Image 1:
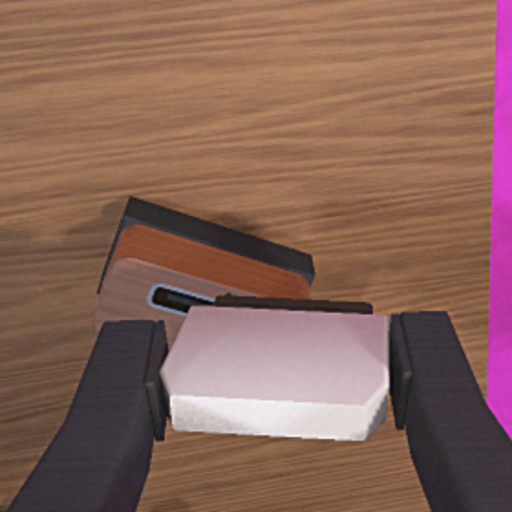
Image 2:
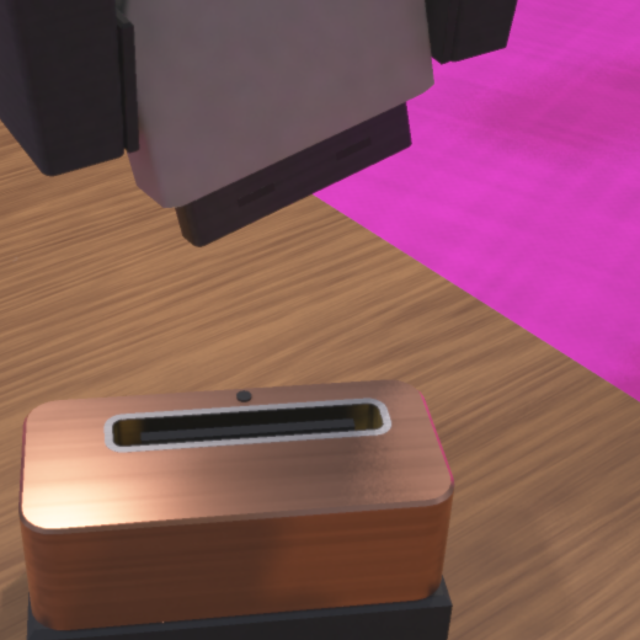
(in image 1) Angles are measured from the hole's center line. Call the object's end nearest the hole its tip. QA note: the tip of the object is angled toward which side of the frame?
Right
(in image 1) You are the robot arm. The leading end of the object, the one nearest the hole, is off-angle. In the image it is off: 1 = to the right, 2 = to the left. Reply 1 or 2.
1
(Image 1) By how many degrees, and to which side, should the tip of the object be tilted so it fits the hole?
11.0° to the left
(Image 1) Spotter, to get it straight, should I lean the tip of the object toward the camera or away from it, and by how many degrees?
Toward the camera, 4.8°
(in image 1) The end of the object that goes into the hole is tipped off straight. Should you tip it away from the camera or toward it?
toward
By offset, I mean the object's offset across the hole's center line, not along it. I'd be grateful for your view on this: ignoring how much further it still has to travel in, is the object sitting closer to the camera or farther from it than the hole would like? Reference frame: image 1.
closer
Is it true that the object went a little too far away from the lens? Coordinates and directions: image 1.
No
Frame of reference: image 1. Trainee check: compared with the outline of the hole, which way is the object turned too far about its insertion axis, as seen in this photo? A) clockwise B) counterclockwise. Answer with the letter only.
B
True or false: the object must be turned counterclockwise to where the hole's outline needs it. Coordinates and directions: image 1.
False
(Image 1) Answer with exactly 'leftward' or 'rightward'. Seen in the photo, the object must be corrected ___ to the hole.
leftward
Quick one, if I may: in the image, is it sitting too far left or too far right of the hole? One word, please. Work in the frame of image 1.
right
